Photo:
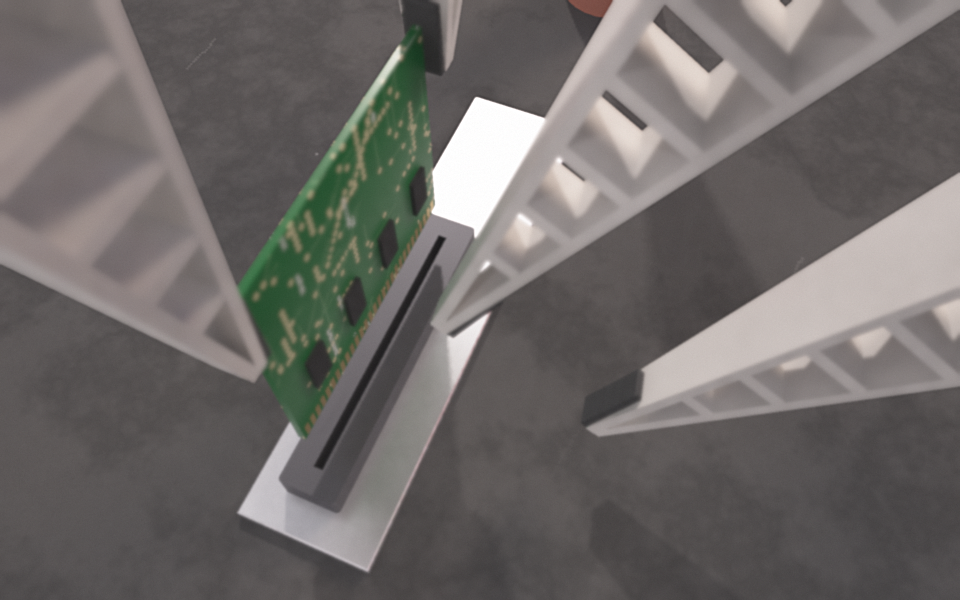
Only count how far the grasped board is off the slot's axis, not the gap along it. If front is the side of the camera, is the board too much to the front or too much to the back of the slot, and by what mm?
Too much to the back, 3.1 mm.
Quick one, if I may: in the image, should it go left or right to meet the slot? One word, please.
right
